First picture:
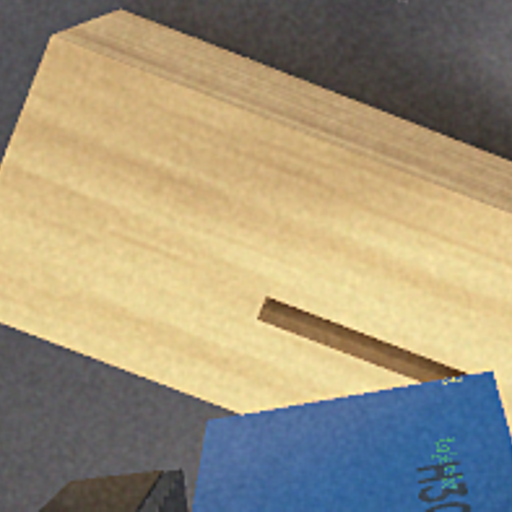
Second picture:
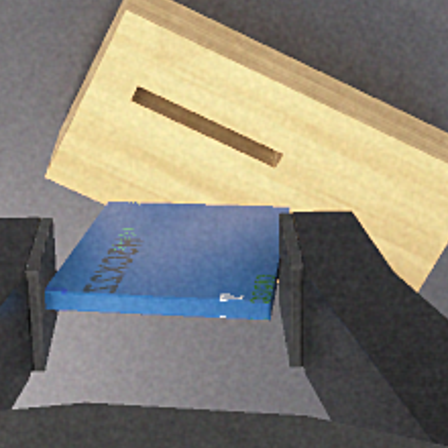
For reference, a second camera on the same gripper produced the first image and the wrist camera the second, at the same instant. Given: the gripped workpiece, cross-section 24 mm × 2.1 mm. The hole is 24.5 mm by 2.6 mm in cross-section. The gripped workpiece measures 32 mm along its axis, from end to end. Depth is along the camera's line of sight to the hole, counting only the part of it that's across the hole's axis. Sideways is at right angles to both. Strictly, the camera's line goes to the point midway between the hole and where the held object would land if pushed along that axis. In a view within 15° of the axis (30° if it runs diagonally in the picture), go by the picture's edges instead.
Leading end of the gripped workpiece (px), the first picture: (354, 405)
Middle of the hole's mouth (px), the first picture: (374, 351)
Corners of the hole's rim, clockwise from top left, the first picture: (266, 295), (491, 382), (482, 405), (256, 319)
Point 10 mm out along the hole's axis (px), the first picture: (360, 388)
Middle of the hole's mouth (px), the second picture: (207, 127)
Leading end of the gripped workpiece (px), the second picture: (198, 211)
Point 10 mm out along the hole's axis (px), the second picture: (209, 149)
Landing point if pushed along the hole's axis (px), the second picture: (195, 150)
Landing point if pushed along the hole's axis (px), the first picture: (388, 313)
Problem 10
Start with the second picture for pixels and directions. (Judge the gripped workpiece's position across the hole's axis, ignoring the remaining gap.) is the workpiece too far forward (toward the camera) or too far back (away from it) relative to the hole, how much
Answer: too far back, 3.6 mm
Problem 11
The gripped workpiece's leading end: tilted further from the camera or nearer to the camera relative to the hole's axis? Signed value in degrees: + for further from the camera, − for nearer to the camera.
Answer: 5
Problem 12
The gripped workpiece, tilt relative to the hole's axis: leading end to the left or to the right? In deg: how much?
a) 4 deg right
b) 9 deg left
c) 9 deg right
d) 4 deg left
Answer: c
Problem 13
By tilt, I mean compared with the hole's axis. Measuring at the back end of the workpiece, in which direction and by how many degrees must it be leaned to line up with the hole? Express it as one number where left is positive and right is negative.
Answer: -9°
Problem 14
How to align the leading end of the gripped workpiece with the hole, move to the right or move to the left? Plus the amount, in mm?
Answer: 1.9 mm right
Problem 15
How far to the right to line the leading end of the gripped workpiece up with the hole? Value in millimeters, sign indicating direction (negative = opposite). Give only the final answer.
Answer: 1.9
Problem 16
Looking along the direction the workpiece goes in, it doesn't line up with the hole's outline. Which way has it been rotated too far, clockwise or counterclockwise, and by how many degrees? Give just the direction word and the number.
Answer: counterclockwise 28
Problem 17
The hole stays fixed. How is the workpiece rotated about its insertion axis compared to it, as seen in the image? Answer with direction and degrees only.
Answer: counterclockwise 28 degrees
